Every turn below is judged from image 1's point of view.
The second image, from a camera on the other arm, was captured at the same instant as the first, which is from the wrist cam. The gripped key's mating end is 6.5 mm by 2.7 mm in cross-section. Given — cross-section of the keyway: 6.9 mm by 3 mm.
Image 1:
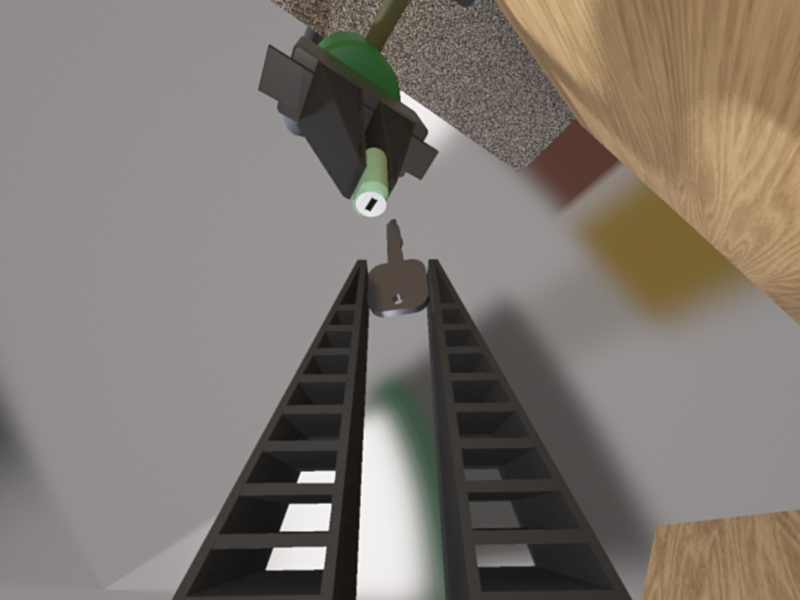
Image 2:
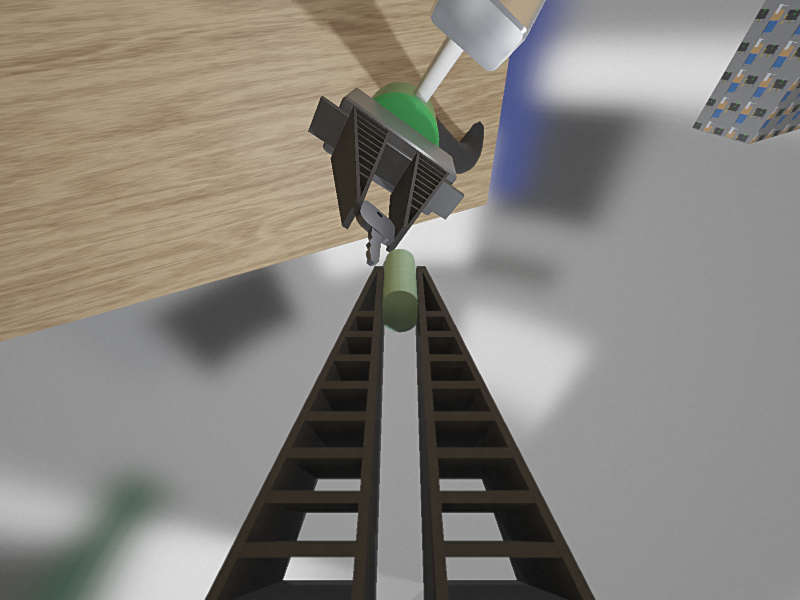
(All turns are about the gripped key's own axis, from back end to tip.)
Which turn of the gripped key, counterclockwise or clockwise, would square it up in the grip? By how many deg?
clockwise, 11.3 deg
